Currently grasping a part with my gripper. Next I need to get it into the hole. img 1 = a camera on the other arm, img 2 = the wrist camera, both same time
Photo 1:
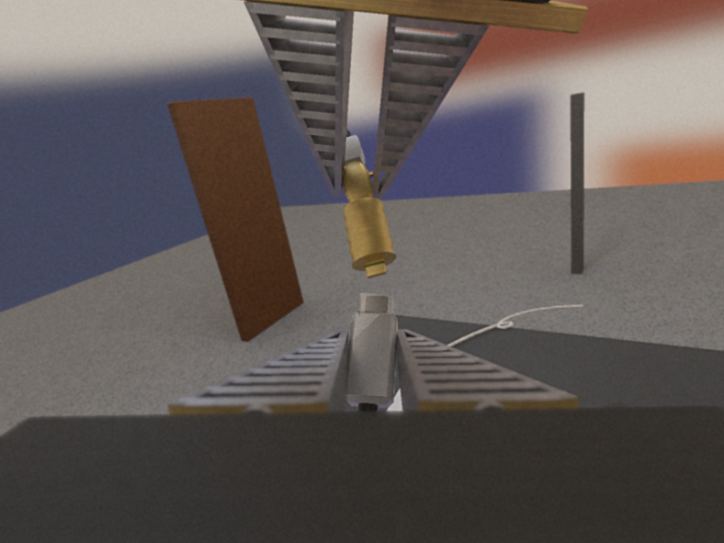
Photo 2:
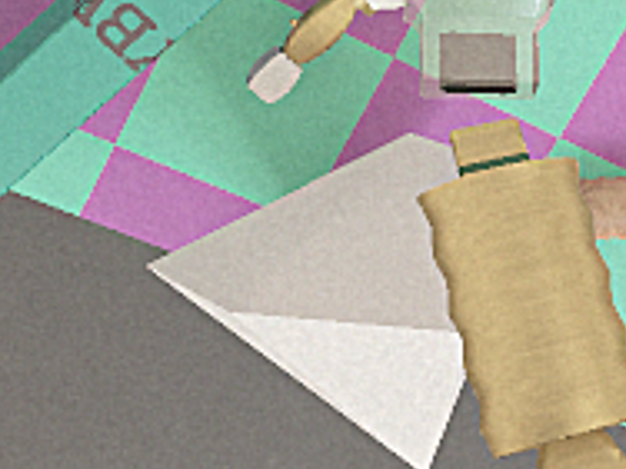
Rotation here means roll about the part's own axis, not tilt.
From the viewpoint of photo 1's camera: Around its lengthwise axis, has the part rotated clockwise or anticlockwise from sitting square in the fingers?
anticlockwise
